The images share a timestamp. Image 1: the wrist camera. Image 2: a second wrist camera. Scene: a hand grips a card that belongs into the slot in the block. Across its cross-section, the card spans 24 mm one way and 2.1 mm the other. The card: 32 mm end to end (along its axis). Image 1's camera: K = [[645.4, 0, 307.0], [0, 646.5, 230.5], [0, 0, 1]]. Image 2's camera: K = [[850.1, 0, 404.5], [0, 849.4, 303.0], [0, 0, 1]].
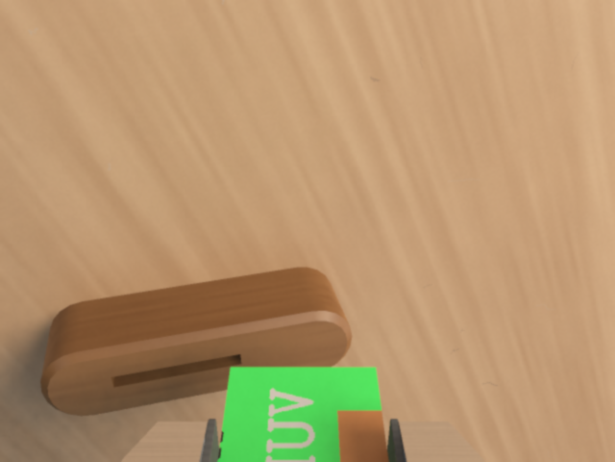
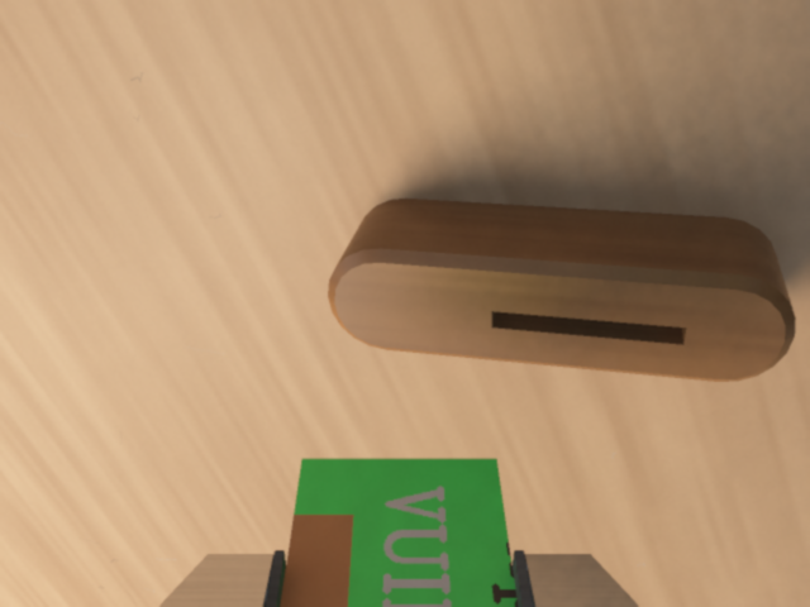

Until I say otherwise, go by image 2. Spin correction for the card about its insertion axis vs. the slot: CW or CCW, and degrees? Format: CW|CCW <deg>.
CCW 2
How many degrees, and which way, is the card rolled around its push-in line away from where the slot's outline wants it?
2° clockwise.
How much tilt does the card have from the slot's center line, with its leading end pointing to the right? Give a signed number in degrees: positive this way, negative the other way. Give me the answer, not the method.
-12
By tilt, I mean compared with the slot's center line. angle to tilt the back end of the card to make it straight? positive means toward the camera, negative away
-2°
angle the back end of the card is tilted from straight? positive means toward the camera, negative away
+2°
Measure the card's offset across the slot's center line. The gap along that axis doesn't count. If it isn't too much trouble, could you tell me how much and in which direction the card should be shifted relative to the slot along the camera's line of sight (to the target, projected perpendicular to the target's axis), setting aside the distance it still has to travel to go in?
14 mm toward the camera
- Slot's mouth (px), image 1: [177, 370]
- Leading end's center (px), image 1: [303, 370]
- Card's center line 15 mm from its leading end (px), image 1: [303, 443]
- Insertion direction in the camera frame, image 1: [-0.22, -0.50, 0.84]
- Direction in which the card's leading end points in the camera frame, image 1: [0.00, -0.52, 0.85]
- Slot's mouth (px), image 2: [586, 327]
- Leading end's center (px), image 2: [399, 463]
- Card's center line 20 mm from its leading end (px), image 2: [399, 595]
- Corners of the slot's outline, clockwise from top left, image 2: [491, 311], [686, 327], [683, 344], [491, 327]
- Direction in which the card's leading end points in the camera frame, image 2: [0.00, -0.52, 0.85]
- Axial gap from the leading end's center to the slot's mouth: 18 mm
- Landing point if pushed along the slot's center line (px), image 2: [427, 378]
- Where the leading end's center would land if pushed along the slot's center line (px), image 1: [282, 307]
